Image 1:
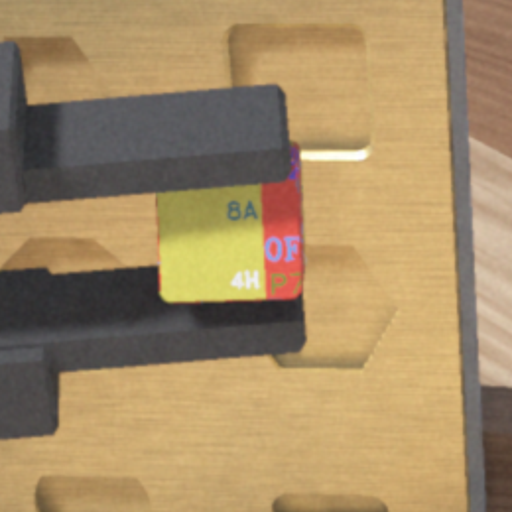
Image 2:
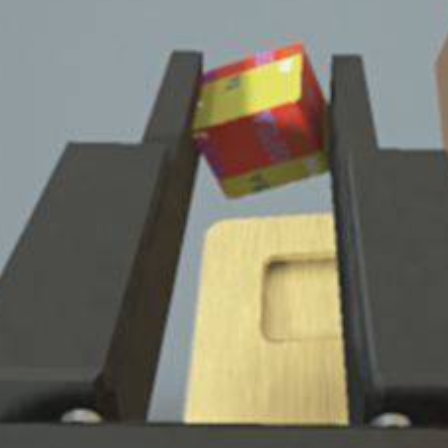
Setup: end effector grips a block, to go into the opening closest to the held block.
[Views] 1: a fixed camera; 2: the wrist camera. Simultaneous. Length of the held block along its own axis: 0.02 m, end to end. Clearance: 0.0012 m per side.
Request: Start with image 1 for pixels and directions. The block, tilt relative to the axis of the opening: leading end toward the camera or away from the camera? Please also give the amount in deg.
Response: 17.8° away
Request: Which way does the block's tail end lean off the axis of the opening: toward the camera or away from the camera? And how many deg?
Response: 17.8° toward
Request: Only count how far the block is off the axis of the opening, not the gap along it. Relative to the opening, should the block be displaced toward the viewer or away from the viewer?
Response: Away from the viewer
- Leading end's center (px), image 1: (234, 210)
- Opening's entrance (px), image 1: (299, 91)
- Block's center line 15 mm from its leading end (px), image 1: (230, 225)
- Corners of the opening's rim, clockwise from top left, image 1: (225, 28), (363, 28), (371, 154), (236, 153)
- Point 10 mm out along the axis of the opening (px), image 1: (291, 113)
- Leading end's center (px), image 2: (280, 153)
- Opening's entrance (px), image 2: (312, 293)
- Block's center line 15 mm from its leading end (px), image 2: (256, 102)
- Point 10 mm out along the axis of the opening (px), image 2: (310, 272)
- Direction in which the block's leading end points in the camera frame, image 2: [0.35, 0.80, 0.49]
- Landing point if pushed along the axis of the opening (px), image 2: (300, 302)
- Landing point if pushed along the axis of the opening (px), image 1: (284, 76)
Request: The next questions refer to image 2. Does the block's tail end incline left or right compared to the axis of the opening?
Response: Left
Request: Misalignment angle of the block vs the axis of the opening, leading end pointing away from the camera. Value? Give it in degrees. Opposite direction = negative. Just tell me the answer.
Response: -9.2
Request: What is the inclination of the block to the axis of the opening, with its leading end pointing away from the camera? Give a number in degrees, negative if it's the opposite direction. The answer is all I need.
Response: -9.2
